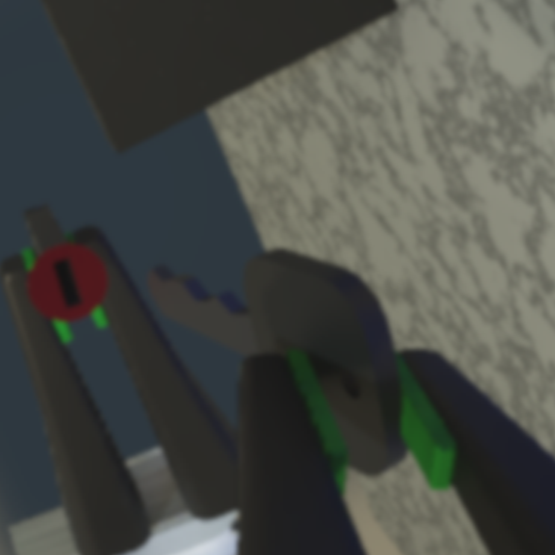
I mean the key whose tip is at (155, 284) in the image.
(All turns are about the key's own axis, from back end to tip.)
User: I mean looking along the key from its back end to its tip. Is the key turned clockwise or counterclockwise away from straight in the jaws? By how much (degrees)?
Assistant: counterclockwise, 15.9 degrees
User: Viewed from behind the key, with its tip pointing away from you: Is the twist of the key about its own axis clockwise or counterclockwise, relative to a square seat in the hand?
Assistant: counterclockwise
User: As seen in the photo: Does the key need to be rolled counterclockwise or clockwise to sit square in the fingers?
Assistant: clockwise
